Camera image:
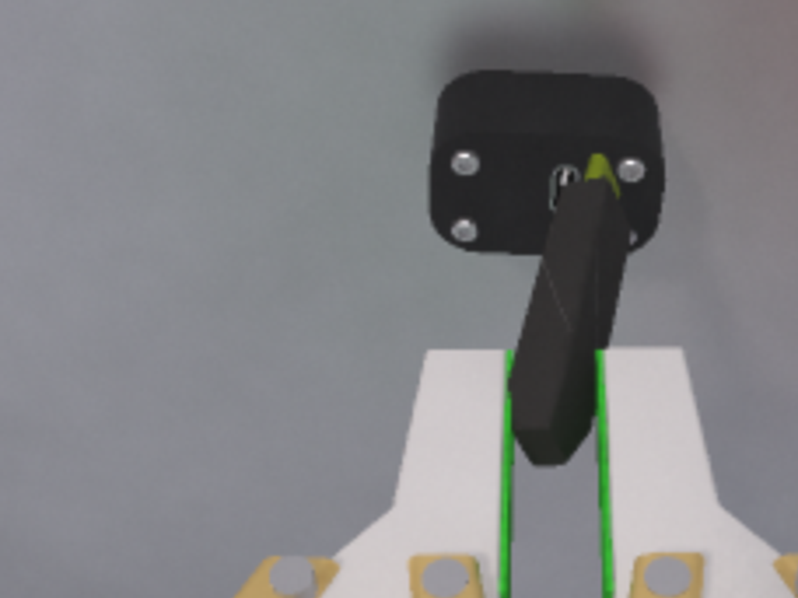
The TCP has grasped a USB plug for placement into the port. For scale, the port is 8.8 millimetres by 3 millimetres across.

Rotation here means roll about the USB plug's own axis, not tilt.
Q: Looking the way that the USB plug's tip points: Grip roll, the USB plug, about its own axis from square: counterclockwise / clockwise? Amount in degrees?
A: Counterclockwise, 21°

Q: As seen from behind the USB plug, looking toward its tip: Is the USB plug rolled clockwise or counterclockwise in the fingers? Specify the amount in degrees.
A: Counterclockwise, 21°

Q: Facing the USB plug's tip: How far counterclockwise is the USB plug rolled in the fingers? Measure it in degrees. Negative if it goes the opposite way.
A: -21

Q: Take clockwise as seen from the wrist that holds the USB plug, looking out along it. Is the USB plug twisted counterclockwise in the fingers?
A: Yes
